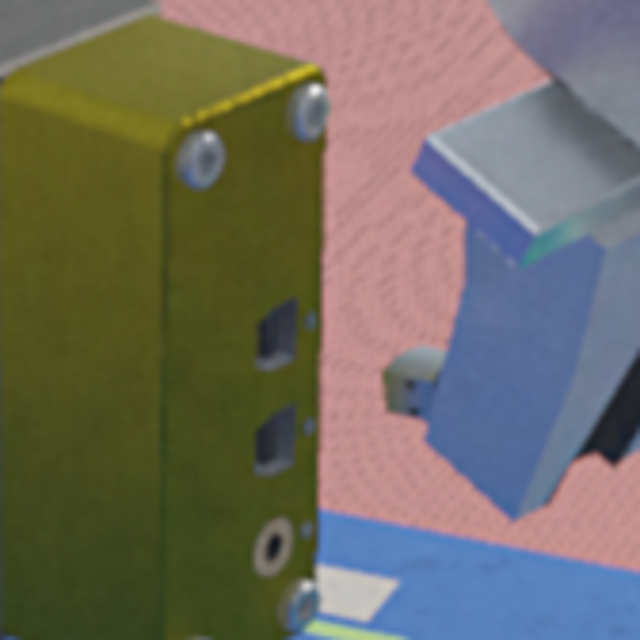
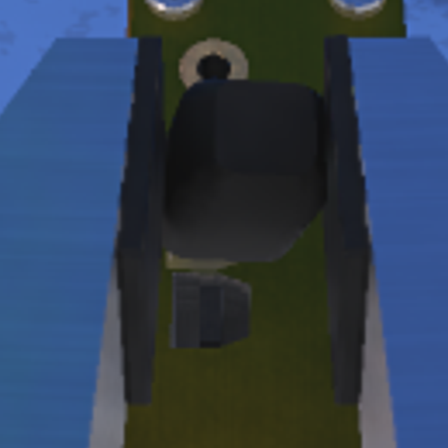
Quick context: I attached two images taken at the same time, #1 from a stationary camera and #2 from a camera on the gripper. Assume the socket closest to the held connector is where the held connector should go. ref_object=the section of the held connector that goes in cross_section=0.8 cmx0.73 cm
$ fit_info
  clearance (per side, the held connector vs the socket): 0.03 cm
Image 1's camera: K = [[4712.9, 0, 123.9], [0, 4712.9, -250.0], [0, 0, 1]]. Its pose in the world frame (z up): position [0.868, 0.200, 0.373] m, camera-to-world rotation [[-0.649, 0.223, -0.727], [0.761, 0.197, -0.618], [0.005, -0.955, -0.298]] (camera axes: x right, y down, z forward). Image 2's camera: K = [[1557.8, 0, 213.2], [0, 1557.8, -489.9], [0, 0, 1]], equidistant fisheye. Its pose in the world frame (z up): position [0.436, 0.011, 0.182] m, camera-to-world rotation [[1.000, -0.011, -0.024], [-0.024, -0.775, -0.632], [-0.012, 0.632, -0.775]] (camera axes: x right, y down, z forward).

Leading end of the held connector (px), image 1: (402, 383)
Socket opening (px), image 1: (276, 336)
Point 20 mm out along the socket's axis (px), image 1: (400, 380)
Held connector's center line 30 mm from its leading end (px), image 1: (571, 420)
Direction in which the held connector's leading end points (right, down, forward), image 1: [-0.64, -0.05, 0.77]
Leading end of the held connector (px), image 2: (206, 229)
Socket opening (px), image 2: (210, 310)
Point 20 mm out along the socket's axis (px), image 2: (206, 234)
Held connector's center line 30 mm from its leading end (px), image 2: (257, 141)
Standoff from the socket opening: 20.4 mm
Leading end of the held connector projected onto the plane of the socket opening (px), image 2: (210, 308)
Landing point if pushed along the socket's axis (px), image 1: (276, 338)
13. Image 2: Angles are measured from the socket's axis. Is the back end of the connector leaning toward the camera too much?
Yes
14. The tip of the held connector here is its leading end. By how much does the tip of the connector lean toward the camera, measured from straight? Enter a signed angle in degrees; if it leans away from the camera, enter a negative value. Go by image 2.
-11°
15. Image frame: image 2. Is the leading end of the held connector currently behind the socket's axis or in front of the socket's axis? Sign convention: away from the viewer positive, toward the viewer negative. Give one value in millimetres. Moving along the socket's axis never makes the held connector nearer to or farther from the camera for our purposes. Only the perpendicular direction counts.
0.2
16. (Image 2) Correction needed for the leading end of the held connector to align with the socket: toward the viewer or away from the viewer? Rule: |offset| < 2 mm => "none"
none
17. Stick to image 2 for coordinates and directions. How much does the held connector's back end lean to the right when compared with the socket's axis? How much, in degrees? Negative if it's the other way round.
8
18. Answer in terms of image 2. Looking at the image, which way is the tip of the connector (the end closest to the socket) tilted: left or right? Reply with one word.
left
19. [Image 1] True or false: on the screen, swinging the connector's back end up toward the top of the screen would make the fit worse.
True
